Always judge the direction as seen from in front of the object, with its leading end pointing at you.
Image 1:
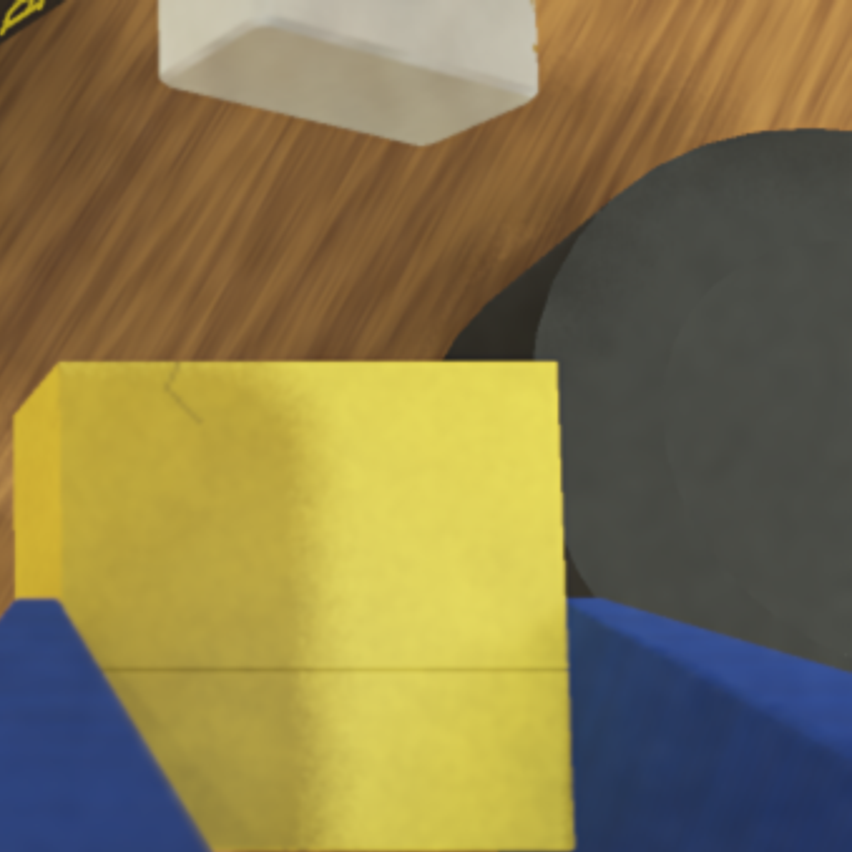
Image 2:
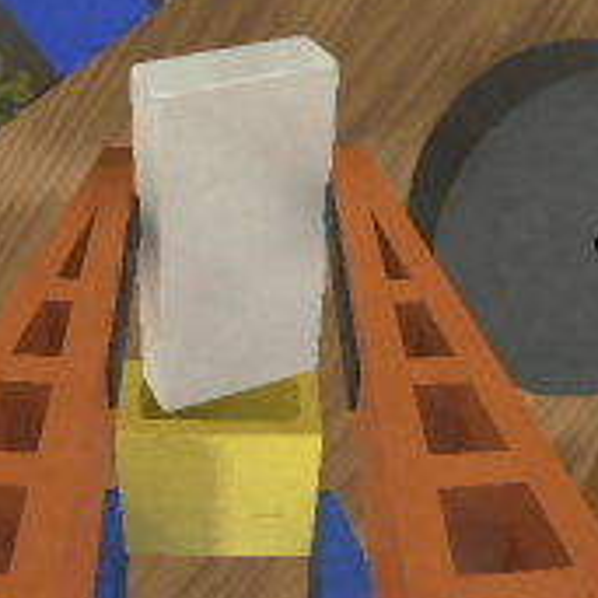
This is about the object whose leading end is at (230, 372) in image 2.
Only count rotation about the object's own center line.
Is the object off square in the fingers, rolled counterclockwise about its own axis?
No
